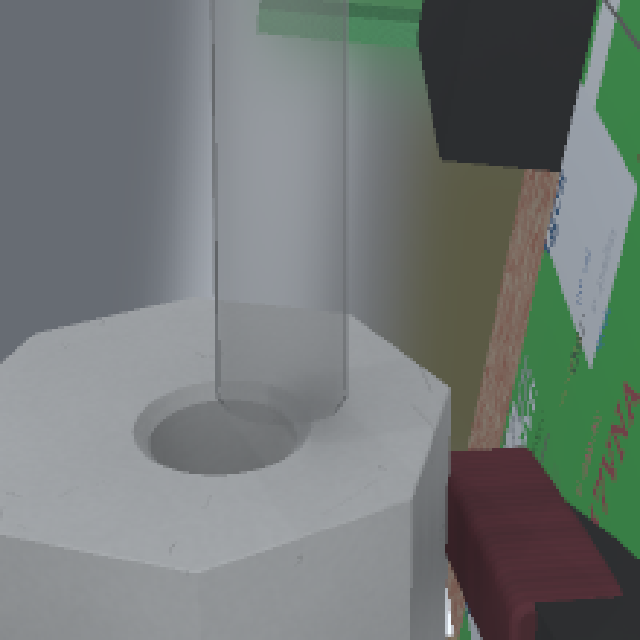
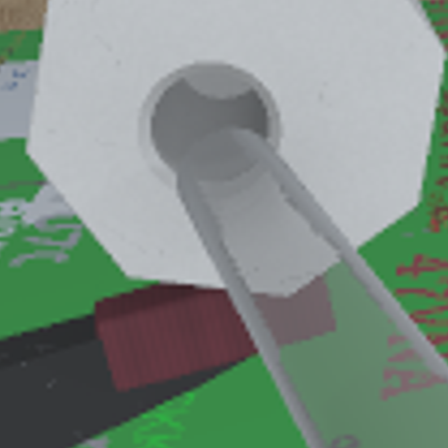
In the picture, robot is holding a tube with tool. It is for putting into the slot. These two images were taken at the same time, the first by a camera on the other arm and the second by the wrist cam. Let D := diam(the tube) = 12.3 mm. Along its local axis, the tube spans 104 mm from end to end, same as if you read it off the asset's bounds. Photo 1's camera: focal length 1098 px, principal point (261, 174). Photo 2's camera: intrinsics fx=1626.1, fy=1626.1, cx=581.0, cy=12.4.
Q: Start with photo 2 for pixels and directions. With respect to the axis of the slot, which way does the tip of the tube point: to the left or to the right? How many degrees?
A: Left, 11°
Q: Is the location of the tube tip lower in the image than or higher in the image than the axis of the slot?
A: Lower
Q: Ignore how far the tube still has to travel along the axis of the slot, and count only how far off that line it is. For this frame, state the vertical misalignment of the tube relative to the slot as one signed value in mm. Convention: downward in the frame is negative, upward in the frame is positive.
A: -5.4 mm
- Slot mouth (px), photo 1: (222, 424)
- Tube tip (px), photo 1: (282, 403)
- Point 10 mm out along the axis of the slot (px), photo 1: (217, 326)
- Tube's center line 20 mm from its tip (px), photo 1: (280, 191)
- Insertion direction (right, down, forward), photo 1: [0.04, 0.95, 0.31]
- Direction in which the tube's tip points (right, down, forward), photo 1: [0.01, 0.99, 0.12]
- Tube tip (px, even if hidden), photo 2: (228, 176)
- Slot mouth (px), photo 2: (209, 130)
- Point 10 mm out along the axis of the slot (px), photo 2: (206, 152)
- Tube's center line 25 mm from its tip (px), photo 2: (269, 238)
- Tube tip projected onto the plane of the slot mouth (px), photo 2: (229, 173)
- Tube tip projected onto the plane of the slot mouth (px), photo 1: (282, 415)
